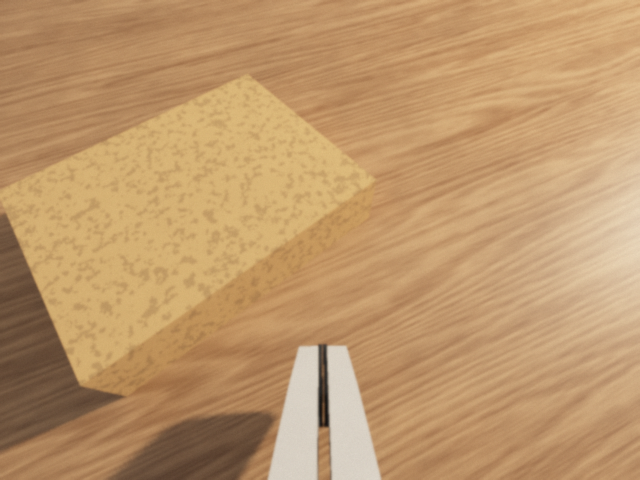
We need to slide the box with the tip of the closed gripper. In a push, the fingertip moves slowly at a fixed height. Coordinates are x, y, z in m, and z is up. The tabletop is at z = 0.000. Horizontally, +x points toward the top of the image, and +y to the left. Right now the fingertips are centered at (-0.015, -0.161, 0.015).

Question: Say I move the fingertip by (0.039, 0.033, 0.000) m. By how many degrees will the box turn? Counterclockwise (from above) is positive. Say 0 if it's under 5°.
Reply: 0

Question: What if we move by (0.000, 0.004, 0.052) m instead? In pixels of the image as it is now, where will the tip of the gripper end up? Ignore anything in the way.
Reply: (300, 295)
